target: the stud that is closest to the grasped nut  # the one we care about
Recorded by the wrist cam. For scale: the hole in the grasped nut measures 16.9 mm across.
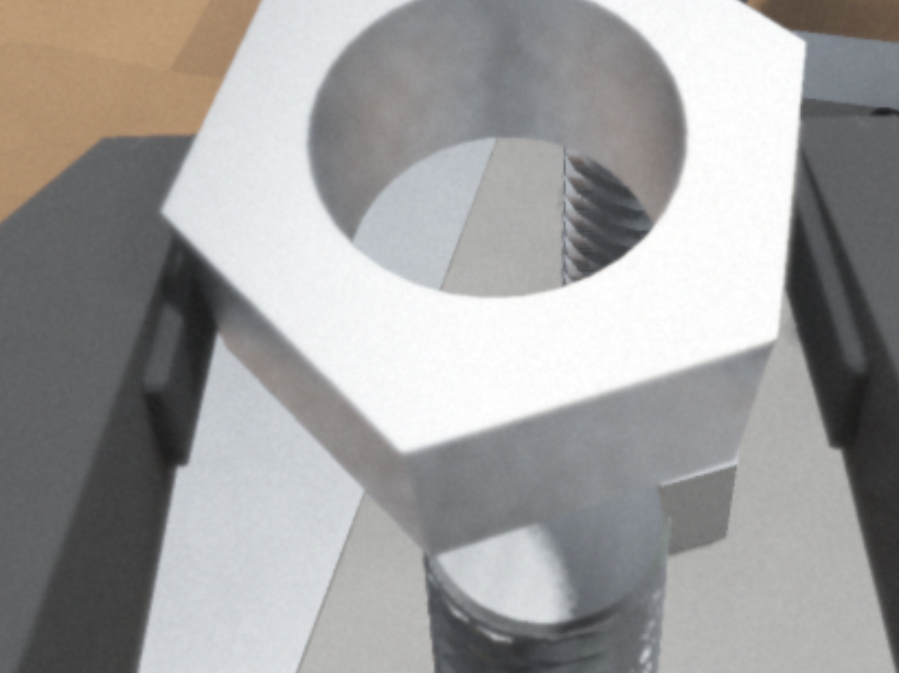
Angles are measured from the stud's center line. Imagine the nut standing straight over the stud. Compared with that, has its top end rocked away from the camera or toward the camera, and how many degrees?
Toward the camera, 15 degrees.

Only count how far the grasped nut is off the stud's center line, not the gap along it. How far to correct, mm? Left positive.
-2.0 mm

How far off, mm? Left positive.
2.0 mm
